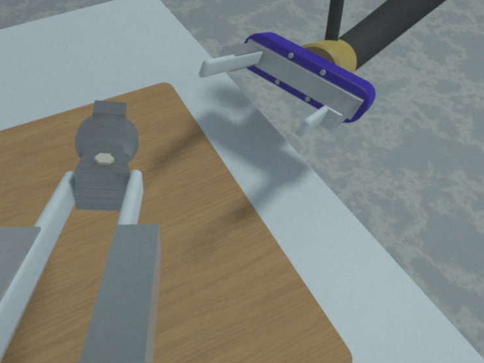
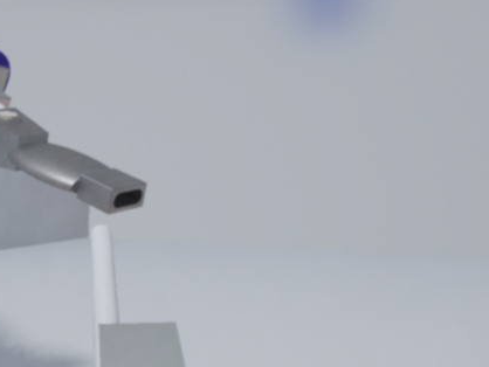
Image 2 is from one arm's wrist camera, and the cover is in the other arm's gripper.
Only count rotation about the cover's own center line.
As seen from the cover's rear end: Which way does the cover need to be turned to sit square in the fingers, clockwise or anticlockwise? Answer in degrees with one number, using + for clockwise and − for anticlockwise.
-10

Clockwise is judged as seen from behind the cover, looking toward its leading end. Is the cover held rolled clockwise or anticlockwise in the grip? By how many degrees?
10 degrees clockwise
